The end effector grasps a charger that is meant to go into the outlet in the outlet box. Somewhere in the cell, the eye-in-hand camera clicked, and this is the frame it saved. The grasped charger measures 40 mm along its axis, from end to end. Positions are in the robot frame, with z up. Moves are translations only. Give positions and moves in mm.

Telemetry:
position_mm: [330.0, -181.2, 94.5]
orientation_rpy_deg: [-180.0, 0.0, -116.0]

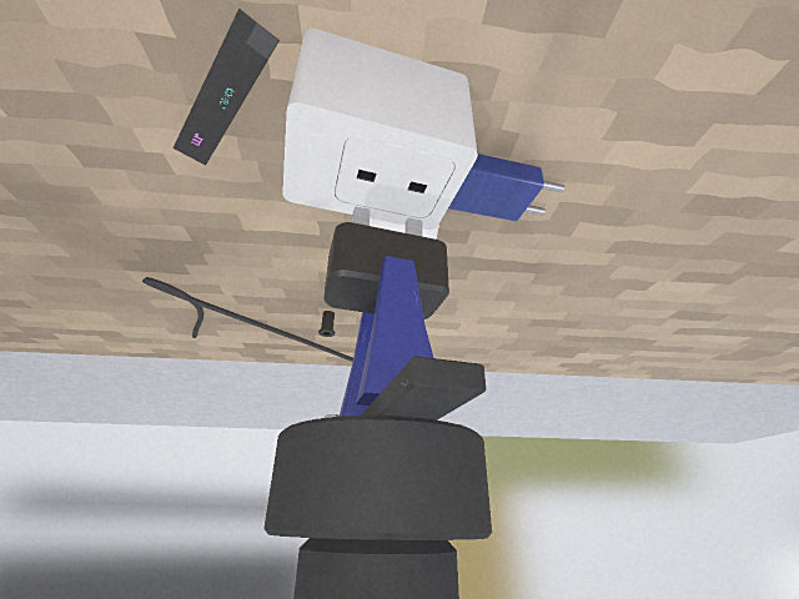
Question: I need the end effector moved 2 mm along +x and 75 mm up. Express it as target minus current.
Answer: [2.0, 0.0, 75.0]
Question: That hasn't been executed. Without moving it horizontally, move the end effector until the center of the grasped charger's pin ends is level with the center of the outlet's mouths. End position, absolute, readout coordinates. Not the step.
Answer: [330.0, -181.2, 79.9]
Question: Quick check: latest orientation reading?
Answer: [-180.0, 0.0, -116.0]
